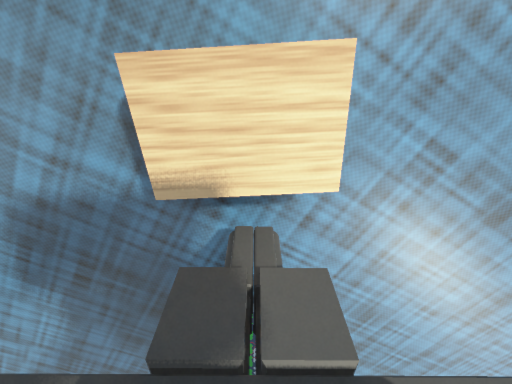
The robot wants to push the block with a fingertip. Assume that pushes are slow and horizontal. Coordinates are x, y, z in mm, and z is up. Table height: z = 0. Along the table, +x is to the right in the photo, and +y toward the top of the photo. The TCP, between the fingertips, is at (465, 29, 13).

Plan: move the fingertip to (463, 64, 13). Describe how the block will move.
It slides along with almost no turn.

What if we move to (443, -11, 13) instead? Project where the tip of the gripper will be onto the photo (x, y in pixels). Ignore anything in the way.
(205, 316)

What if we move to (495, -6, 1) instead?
(314, 286)

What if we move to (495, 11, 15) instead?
(326, 286)
